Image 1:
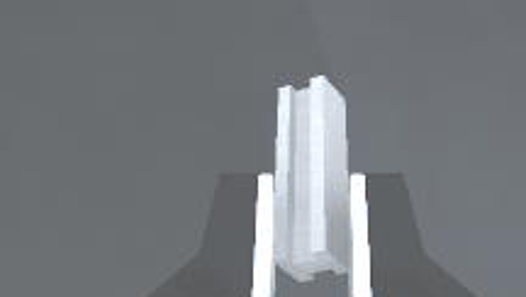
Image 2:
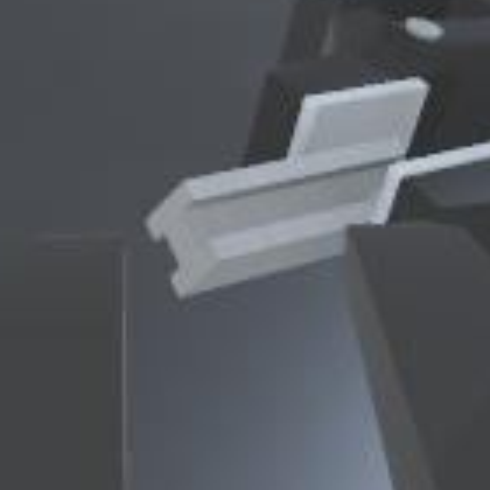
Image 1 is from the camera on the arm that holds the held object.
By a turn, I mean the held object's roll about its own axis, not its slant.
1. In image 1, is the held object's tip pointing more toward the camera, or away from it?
Away

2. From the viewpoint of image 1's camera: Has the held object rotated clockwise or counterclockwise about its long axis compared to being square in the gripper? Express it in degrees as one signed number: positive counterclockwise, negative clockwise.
27.9

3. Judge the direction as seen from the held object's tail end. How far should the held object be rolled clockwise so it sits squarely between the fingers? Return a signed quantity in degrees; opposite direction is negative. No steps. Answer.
27.9

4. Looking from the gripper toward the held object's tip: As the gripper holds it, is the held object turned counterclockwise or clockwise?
Counterclockwise

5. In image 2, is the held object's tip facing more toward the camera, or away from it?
Toward

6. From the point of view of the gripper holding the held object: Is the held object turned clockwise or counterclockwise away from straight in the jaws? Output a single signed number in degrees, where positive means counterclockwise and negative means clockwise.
27.9
